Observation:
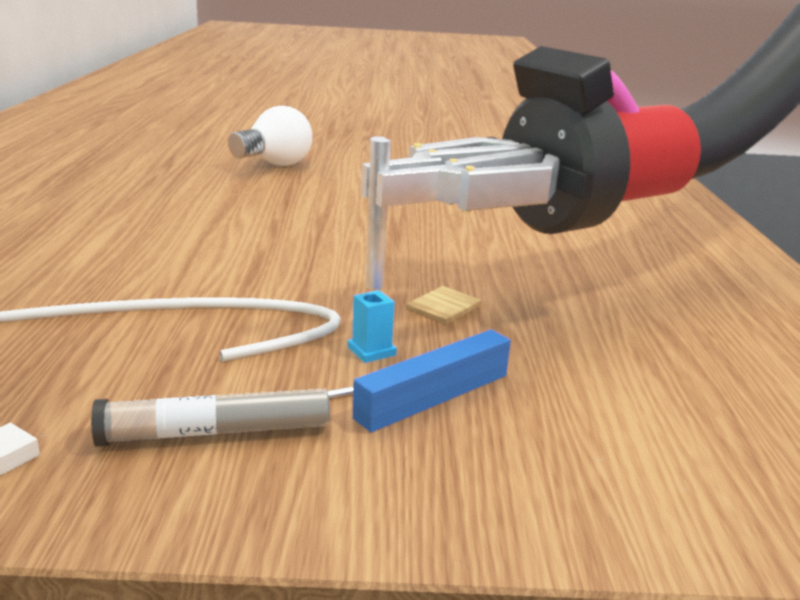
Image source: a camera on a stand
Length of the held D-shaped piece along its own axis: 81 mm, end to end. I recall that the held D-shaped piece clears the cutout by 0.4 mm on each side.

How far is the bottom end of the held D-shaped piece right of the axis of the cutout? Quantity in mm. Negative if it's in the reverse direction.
0.2
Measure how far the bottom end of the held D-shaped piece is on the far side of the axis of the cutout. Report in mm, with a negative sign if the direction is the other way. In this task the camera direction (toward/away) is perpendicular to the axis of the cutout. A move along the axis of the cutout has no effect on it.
0.1
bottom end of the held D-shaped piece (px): (374,285)
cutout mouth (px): (373,298)
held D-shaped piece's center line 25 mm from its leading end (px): (376,243)
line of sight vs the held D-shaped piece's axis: 66°
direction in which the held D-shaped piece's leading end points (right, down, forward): [-0.05, 0.91, 0.42]
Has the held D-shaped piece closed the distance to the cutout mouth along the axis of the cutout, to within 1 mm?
no
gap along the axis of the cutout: 7.8 mm
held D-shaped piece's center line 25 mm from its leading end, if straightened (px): (376,243)
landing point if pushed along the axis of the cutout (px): (374,298)
